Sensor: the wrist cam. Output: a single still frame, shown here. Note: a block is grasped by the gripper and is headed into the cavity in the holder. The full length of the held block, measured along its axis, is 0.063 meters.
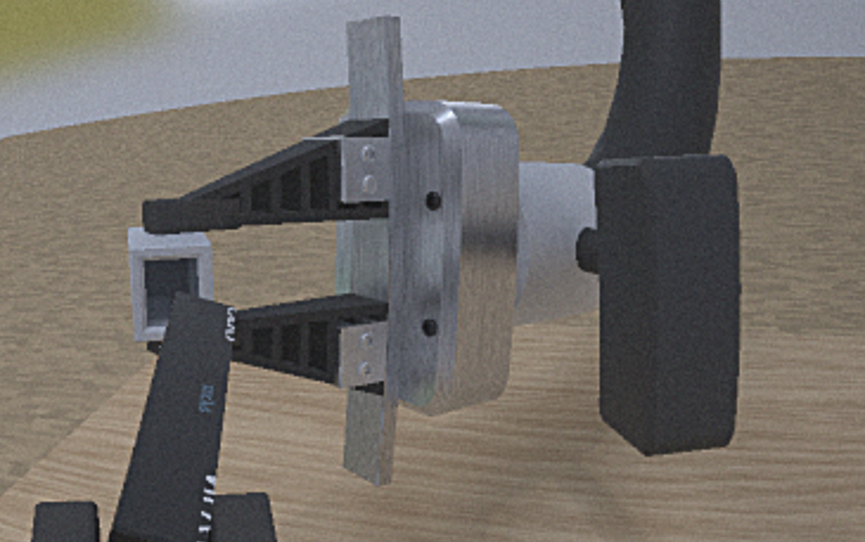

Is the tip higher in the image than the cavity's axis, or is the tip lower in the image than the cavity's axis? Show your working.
Tip at (196, 331), cavity at (172, 293)
Gap along the axis ≈ 30.8 mm
Pushed straight in, it lands at (185, 297)
Its miss has a component of 3.7 px toward the bottom of the picture
Scale that way ≈ 4.45 px/mm
Offset = 3.7 / 4.45 = 0.8 mm
So: lower

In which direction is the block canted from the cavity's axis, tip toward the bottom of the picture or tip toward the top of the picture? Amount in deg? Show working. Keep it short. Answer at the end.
Tip at (196, 331)
50 mm back along its center line: (159, 510)
If it were straight, that would be at (228, 427)
The difference has a component of 91.4 px toward the bottom of the picture
At about 7.09 px/mm, that's 91.4 / 7.09 = 12.9 mm
Its back end leans asin(12.9 / 50) = 15° that way, so its tip points toward the top of the picture
So: up, 15°

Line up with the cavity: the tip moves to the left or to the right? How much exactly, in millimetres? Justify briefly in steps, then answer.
Tip at (196, 331), cavity at (172, 293)
Gap along the axis ≈ 30.8 mm
Pushed straight in, it lands at (185, 297)
Its miss has a component of 12.5 px to the right
Scale that way ≈ 4.52 px/mm
Offset = 12.5 / 4.52 = 2.8 mm
So: left, 2.8 mm

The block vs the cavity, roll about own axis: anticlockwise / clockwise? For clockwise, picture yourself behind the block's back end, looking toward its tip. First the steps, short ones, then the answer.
Across its tip, its midline runs from (169, 323) to (223, 338)
Matched to the cavity, that would run from (168, 331) to (224, 331)
So it's rolled about 17° clockwise
So: clockwise

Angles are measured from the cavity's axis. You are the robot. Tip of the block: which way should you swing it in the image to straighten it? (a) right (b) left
b

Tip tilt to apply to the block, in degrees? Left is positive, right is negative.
+9°
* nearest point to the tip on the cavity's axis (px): (181, 326)
